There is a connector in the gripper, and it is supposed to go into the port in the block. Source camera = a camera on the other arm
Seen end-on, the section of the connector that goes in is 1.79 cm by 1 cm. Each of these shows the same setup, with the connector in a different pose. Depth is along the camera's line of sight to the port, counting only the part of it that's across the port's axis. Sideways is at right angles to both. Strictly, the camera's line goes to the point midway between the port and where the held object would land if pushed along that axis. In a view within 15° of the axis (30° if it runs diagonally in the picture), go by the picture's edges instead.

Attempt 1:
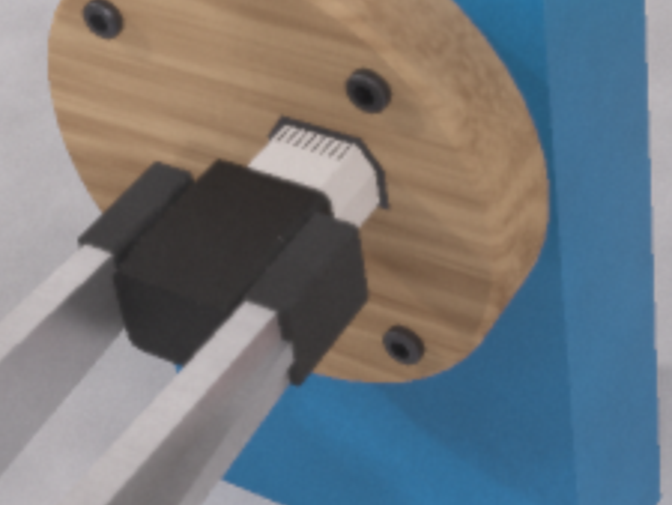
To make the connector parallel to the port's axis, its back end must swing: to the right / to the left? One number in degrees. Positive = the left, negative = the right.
0.0
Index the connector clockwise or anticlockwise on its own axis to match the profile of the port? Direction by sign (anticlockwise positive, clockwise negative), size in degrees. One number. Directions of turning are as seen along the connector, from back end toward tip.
0.0
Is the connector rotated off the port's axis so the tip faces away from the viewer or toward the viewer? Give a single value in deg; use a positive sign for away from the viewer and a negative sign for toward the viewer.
0.0
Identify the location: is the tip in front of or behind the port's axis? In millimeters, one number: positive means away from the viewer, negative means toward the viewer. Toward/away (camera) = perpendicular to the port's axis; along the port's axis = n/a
0.0
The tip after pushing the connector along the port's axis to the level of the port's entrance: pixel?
[326, 159]
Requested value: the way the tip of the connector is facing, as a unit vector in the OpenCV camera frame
[0.52, -0.53, 0.68]

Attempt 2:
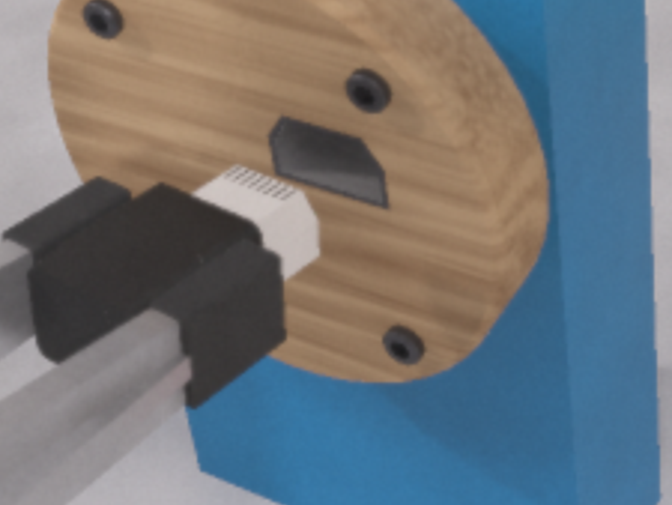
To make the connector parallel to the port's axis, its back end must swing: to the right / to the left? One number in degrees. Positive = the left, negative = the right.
-11.1
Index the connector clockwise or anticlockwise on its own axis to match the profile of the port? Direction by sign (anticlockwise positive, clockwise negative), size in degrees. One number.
-0.8
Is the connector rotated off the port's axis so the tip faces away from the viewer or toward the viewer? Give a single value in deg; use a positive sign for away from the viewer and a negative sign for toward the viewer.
+3.8
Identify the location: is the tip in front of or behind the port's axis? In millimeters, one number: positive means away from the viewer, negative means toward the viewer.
+2.7
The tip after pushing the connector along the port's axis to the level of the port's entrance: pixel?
[311, 161]
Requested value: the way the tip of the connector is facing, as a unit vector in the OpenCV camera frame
[0.62, -0.35, 0.70]

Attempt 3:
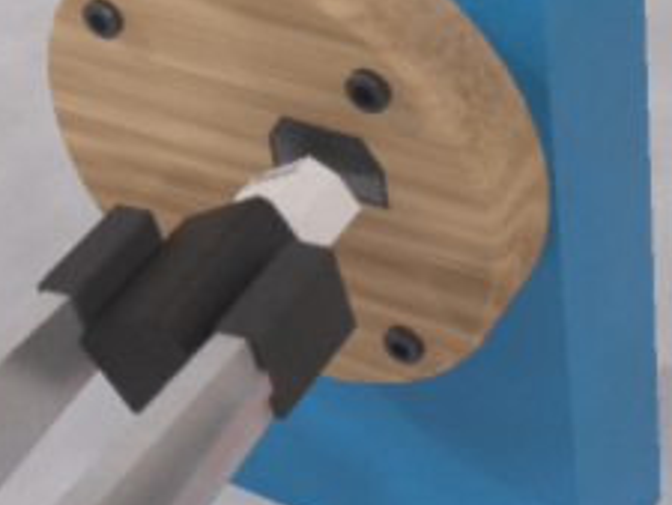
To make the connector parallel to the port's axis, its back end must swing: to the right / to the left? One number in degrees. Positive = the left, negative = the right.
0.0
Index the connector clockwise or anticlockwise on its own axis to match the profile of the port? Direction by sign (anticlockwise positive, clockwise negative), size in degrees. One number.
-33.2
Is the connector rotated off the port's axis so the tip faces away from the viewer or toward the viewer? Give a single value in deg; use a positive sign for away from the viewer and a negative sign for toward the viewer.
0.0
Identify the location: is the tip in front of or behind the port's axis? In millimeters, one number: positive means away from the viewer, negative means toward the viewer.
-1.8
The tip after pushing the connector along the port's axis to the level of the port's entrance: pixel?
[334, 156]
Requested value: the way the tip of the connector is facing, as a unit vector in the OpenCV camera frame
[0.52, -0.53, 0.68]

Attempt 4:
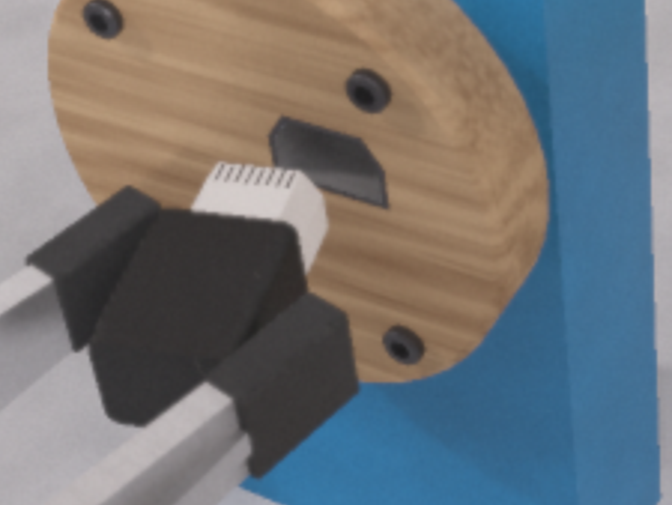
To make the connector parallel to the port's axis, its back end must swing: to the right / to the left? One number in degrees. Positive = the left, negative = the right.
+11.4
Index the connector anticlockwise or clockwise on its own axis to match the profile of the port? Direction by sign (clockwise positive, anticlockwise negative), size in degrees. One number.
0.0
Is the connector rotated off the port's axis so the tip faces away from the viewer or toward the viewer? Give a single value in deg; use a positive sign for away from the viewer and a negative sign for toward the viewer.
+8.9
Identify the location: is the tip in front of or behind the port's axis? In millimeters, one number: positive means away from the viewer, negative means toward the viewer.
-4.4
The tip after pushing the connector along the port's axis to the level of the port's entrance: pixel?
[321, 130]
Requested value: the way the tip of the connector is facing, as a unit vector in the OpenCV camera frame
[0.29, -0.56, 0.78]

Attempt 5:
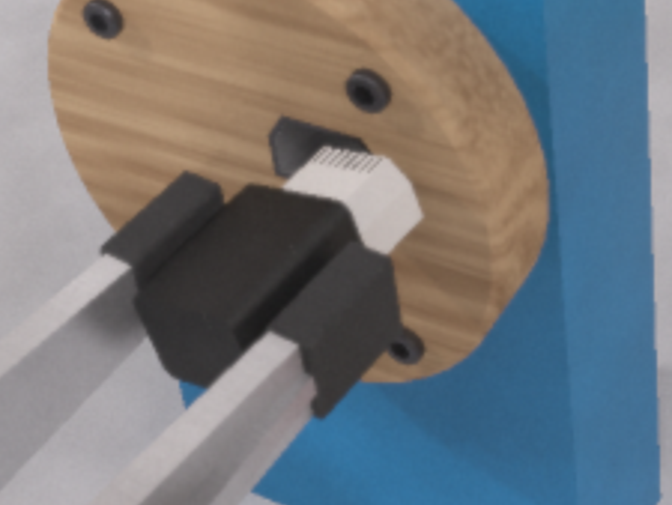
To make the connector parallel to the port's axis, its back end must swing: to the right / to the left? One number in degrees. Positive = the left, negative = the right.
-3.9
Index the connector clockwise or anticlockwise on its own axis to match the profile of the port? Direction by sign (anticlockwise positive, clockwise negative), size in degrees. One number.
-13.6
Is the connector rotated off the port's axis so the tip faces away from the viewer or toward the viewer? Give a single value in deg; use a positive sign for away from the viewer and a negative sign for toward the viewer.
-4.5
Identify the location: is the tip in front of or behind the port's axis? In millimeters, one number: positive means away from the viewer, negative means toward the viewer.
-5.9
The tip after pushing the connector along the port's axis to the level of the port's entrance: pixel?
[375, 169]
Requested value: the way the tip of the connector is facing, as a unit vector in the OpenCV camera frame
[0.60, -0.52, 0.61]

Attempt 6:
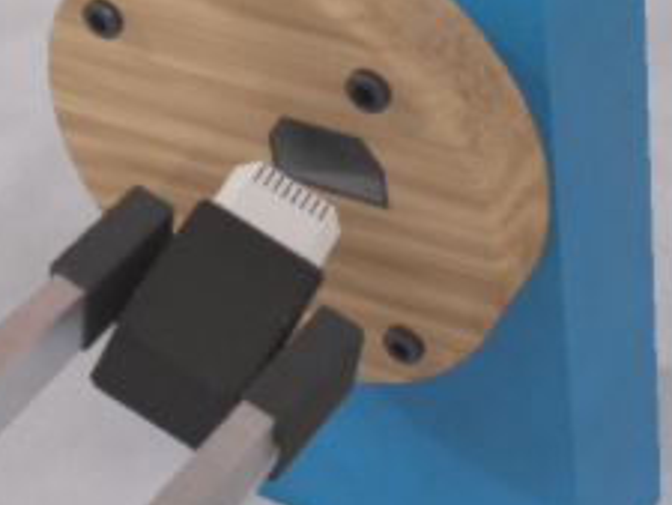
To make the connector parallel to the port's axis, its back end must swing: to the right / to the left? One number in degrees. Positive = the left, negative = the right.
+6.6
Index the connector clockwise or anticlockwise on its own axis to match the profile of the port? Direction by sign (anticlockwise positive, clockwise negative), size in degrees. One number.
+30.0
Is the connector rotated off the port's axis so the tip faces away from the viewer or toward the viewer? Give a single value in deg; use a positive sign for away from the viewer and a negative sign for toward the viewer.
+4.7
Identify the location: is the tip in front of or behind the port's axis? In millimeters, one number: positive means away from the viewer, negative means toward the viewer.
-0.2
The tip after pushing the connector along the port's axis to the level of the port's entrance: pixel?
[325, 158]
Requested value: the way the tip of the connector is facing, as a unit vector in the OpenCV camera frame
[0.39, -0.55, 0.74]
